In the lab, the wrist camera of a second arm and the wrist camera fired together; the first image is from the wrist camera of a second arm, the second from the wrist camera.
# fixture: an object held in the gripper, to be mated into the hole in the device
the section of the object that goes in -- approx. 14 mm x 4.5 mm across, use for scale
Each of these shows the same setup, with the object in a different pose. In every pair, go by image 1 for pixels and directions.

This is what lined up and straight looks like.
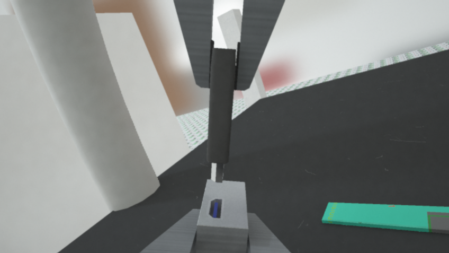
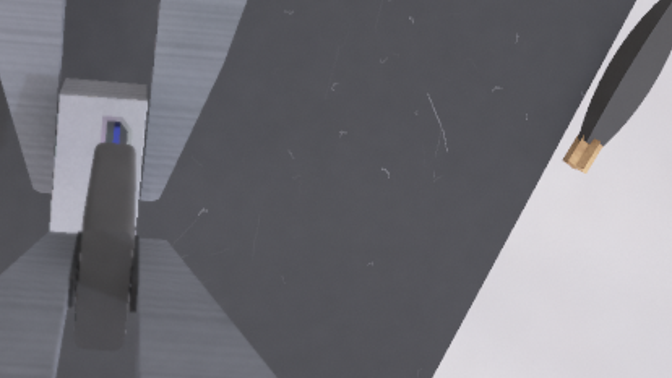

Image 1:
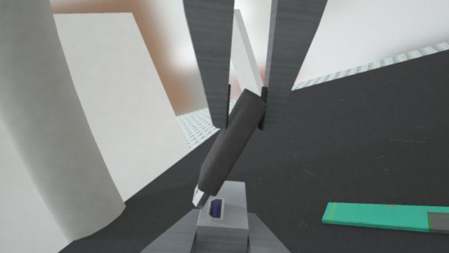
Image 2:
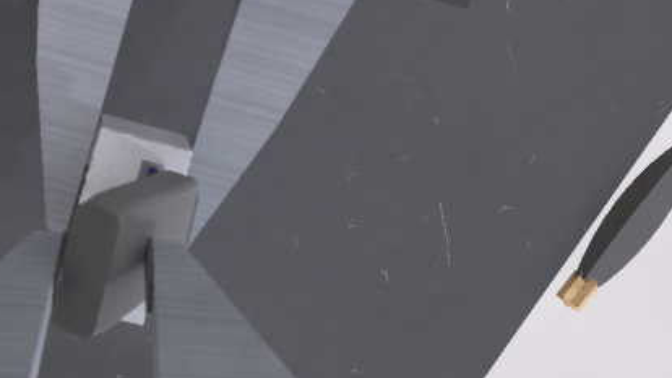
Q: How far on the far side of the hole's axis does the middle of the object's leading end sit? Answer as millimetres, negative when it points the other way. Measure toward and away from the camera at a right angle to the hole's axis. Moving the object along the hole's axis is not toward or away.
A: 0.5
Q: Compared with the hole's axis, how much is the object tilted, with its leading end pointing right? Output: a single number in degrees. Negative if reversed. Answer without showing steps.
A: -24

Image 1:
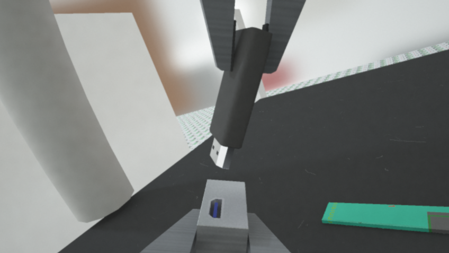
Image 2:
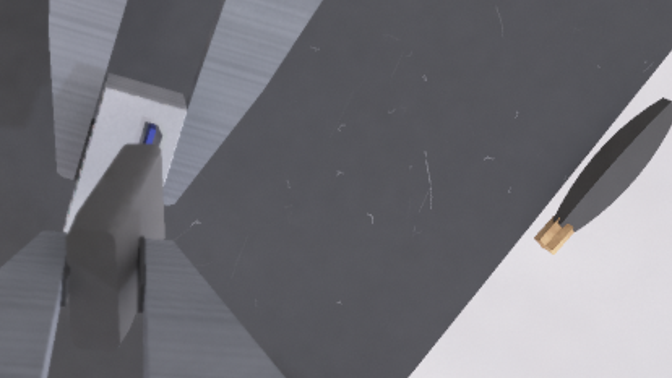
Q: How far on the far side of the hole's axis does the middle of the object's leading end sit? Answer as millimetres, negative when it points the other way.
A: -2.4
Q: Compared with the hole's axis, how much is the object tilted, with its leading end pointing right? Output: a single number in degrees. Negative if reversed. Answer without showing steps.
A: -11

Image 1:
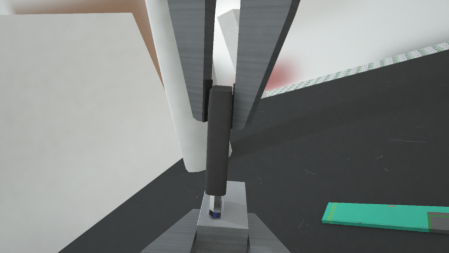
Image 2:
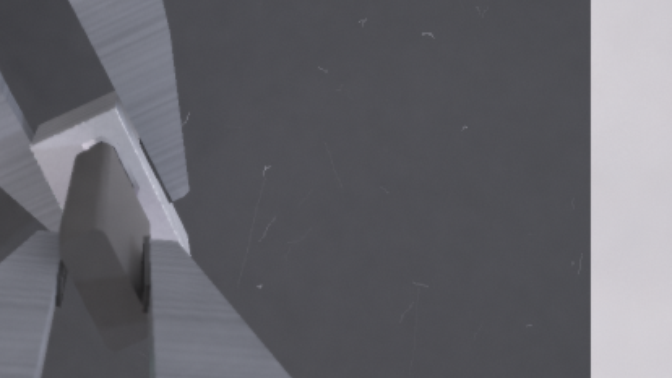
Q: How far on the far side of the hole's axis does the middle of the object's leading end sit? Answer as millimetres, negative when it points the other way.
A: 0.1
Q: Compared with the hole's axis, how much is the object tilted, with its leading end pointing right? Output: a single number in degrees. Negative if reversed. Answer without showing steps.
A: 0
